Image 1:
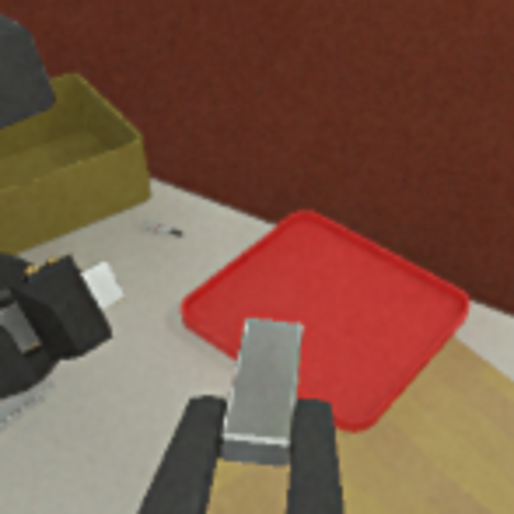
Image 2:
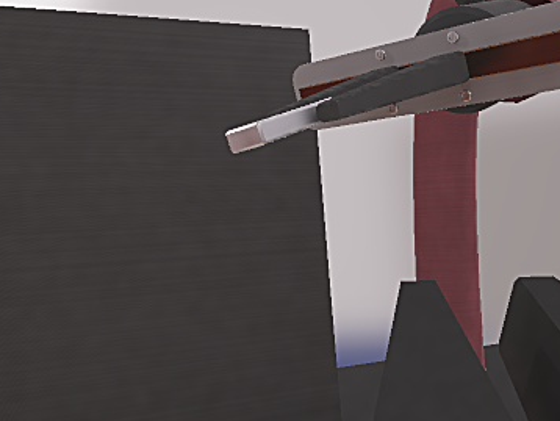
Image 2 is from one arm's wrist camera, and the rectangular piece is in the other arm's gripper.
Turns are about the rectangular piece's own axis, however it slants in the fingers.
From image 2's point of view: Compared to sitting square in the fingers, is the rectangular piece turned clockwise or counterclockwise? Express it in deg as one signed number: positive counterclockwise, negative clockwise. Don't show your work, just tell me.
+6
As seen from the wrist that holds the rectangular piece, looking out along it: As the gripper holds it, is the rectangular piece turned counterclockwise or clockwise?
Clockwise
